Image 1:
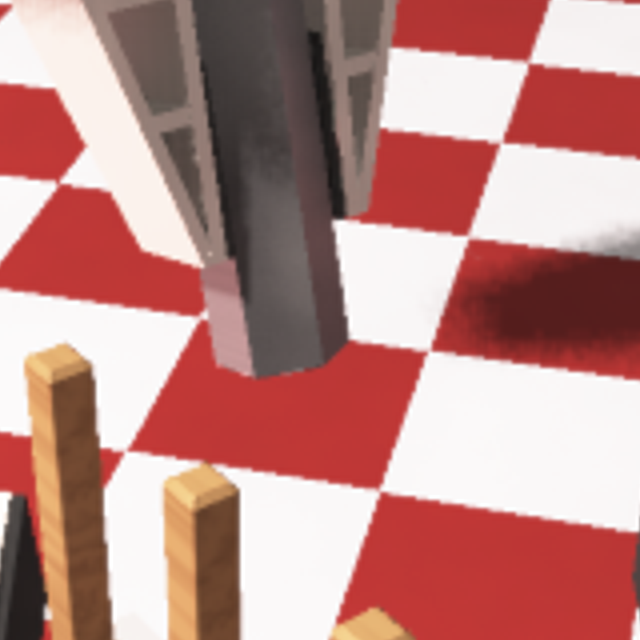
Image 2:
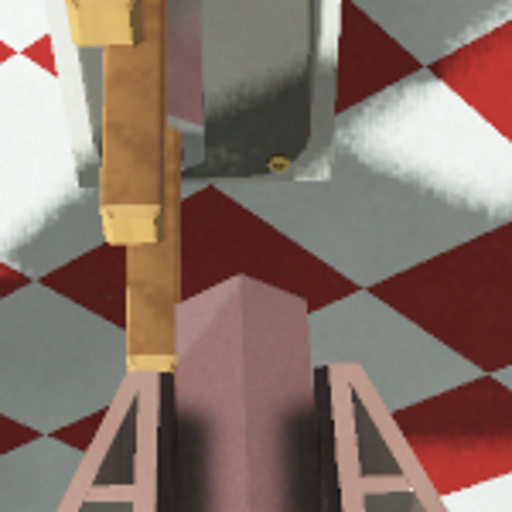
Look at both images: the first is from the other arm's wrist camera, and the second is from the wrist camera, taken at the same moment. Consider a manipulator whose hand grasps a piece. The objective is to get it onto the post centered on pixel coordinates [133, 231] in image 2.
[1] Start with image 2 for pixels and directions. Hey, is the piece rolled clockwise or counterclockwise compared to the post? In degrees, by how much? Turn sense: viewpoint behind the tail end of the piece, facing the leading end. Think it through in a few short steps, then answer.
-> Across its leading end, its midline runs from [178, 330] to [305, 325]
Matched to the post, that would run from [178, 330] to [305, 325]
So it's rolled about 0°
Answer: 0°

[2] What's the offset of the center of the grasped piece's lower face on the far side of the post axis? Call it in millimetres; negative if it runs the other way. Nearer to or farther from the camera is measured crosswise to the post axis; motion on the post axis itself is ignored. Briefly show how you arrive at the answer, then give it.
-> Image 2: leading end at [242, 327], post at [133, 231]
Image 1: leading end at [283, 354], post at [200, 479]
Let g be the gap along the axis, d the offset away from image 2's camera, and s the offset to the right in image 2
s ≈ 10.9 mm
In image 2 it looks 9.3 mm out along the axis: 0.81 g + 0.58 d - 0.02 s = 9.3
In image 1 it looks 13.0 mm out along the axis: 0.8 g - 0.52 d + 0.31 s = 13.0
Solving: g = 11.9 mm, d = -0.2 mm
Answer: -0.2

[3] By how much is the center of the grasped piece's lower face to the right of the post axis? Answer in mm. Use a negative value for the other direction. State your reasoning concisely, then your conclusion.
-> Leading end at [242, 327], post at [133, 231]
Gap along the axis ≈ 11.9 mm
Pushed straight on, it lands at [239, 229]
Its miss has a component of 106.0 px right
Scale that way ≈ 9.73 px/mm
Offset = 106.0 / 9.73 = 10.9 mm
Answer: 10.9

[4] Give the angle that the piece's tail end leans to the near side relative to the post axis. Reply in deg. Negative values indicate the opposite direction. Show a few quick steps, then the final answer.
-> If it were straight, the piece would be seen about 58° from end-on
It's seen about 43° from end-on
Its tail end leans 58 - 43 = 15° to the near side, so its leading end points to the far side
Answer: 15

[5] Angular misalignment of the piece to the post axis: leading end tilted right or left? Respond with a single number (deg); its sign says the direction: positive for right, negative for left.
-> 0
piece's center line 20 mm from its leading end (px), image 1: [254, 170]
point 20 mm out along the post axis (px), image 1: [195, 320]
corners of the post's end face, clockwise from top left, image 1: [166, 475], [206, 459], [234, 482], [193, 500]
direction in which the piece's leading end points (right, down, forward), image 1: [0.14, 0.89, 0.43]
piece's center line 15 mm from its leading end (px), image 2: [245, 438]
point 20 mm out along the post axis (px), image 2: [130, 401]
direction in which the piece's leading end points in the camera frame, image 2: [-0.01, -0.72, 0.70]
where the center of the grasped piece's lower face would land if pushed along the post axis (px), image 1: [282, 445]
